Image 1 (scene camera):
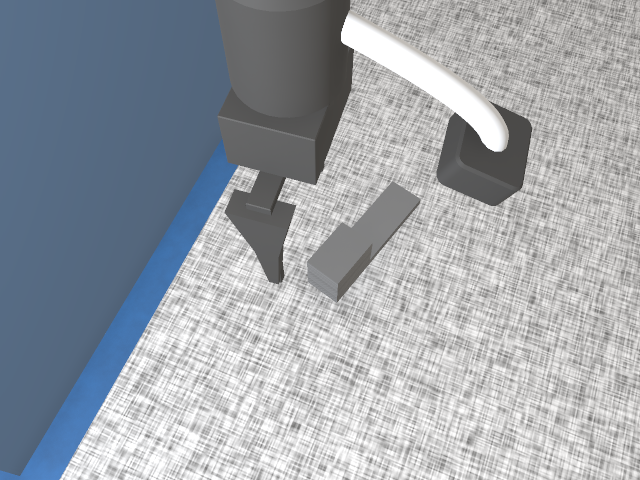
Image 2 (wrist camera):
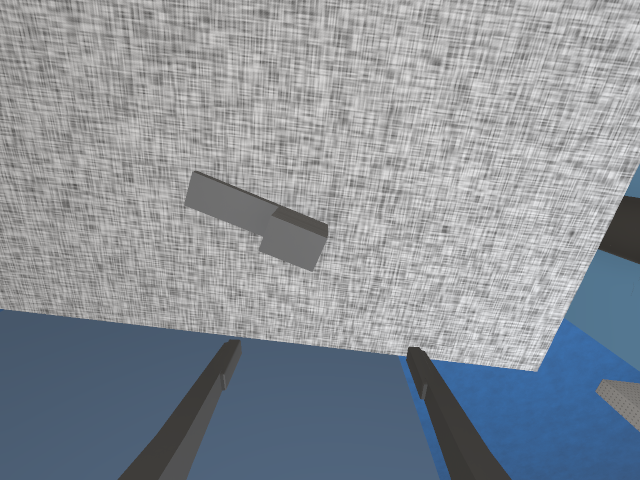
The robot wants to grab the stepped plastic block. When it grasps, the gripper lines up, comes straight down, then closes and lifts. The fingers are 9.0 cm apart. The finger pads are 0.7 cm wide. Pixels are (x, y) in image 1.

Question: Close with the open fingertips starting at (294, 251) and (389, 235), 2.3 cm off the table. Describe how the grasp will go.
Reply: It slips out as the fingers close.
